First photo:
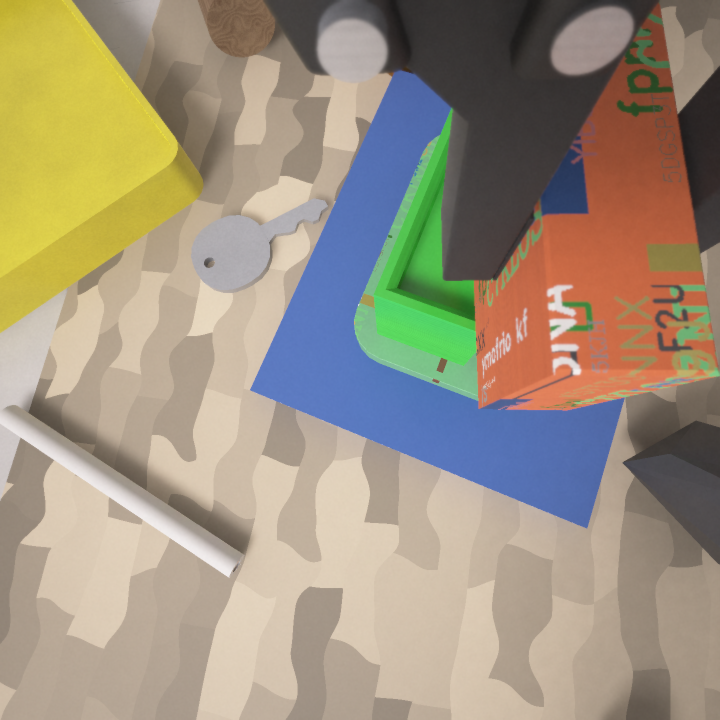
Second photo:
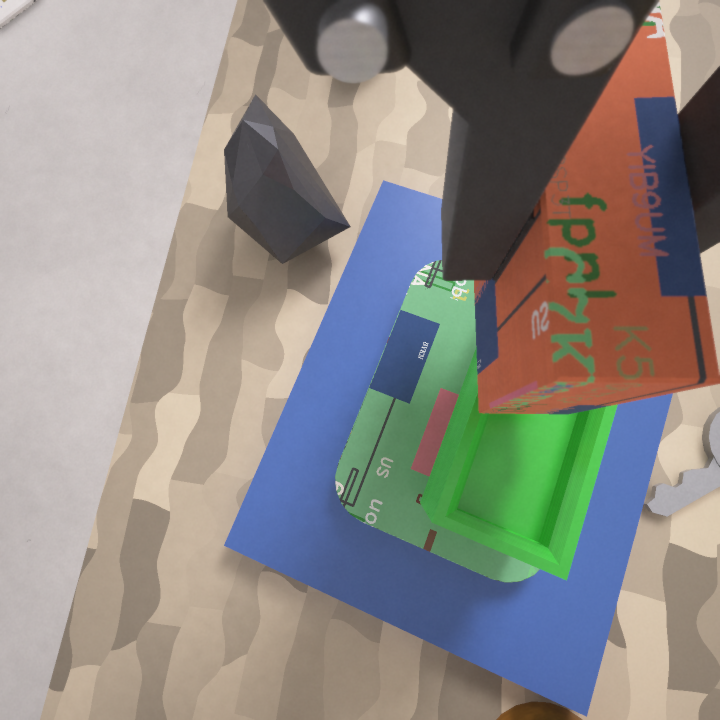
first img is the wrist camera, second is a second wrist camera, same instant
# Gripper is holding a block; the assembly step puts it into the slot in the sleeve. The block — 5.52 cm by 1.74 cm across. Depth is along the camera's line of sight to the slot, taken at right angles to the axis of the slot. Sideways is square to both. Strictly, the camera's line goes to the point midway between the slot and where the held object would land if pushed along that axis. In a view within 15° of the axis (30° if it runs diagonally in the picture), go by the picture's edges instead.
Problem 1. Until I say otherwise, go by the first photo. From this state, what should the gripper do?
Twist the block 20.9° clockwise, as seen from its back end. Move the block 16 mm left and 19 mm away from the camera. Then slide it straight in.

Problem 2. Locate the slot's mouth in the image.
(478, 191)

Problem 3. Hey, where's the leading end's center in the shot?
(514, 281)

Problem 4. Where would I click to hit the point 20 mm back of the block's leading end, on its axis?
(548, 236)

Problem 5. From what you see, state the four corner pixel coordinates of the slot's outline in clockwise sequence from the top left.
(478, 84), (553, 105), (477, 313), (396, 284)

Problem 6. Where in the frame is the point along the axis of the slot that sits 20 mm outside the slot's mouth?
(500, 128)

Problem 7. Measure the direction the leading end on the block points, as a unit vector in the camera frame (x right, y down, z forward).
[0.06, 0.21, 0.98]

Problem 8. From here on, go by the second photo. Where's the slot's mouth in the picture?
(547, 397)

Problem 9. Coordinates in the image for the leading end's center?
(514, 285)

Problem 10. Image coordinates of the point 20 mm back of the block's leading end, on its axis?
(548, 240)

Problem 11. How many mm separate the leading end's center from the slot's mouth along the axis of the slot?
3 mm

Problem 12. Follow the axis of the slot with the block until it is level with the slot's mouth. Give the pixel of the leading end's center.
(510, 290)

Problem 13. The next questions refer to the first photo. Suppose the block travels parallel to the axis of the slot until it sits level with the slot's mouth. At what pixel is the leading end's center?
(510, 286)

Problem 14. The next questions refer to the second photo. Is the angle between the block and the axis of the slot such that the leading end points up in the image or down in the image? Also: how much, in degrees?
0.0°

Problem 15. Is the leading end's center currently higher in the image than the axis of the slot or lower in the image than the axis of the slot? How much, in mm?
24 mm higher

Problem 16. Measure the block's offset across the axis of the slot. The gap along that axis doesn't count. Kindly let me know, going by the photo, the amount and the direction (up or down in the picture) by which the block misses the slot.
Up, 24 mm
